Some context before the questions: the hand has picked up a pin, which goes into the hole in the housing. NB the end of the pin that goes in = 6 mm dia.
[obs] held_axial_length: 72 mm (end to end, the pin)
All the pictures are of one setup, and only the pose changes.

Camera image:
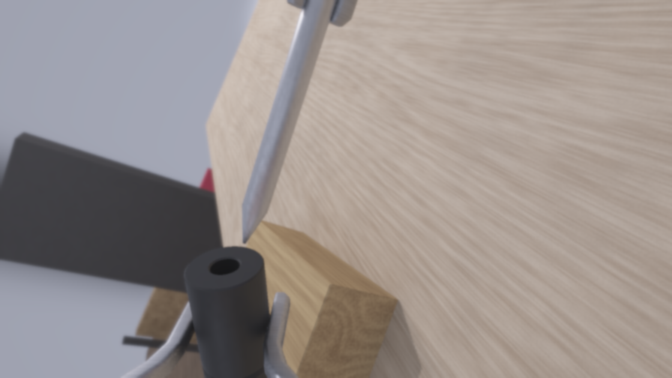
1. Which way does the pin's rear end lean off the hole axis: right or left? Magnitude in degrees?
Right, 22 degrees
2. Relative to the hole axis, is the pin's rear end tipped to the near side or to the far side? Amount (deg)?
Far side, 2 degrees
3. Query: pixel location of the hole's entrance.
[224, 265]

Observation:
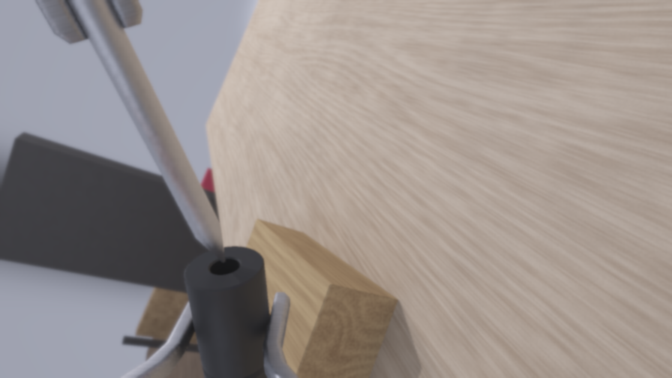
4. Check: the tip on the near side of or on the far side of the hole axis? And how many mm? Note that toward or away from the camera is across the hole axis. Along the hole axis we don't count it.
Far side, 2 mm
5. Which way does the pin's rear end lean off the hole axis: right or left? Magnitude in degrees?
Left, 15 degrees
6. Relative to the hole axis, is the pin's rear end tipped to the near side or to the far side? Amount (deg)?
0 degrees
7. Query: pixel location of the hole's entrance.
[224, 265]

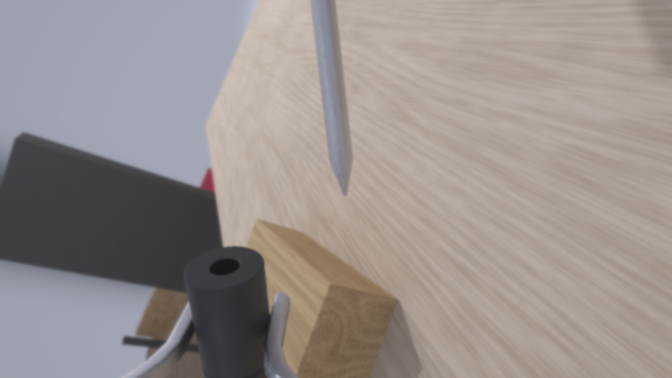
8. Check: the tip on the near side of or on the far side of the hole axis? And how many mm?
Far side, 8 mm
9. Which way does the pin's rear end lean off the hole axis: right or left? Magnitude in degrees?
Left, 3 degrees
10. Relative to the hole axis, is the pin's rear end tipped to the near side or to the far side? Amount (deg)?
Far side, 16 degrees
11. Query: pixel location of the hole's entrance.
[224, 265]

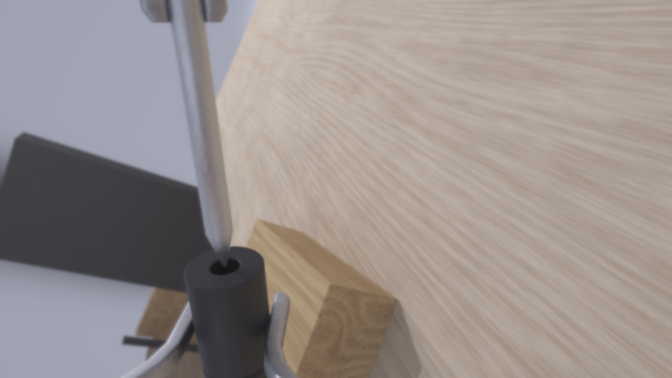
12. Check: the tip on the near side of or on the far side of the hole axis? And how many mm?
0 mm
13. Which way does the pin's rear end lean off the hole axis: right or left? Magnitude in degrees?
0 degrees
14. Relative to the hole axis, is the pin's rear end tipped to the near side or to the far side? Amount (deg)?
0 degrees
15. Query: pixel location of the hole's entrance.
[224, 265]
